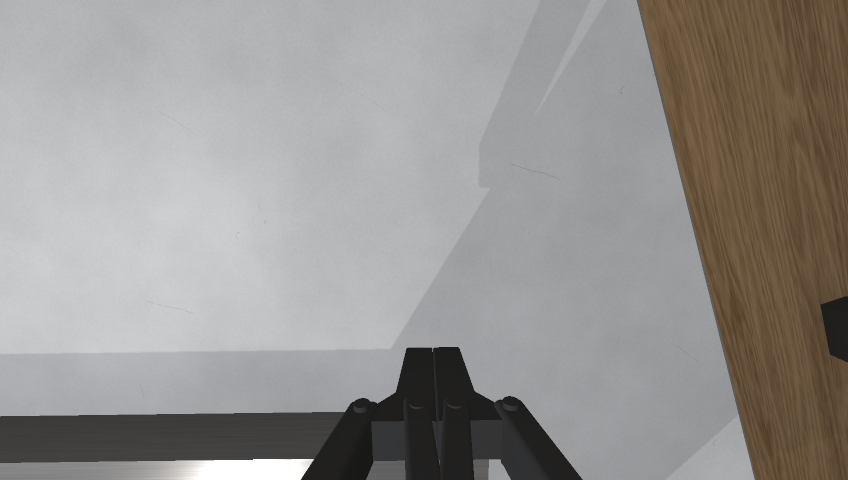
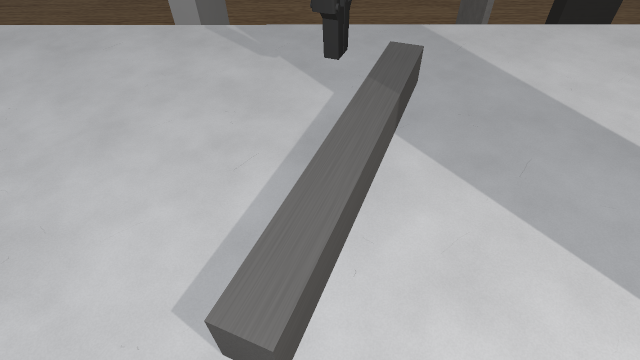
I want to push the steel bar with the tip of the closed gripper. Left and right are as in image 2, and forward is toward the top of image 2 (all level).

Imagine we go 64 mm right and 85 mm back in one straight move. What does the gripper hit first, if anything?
The steel bar
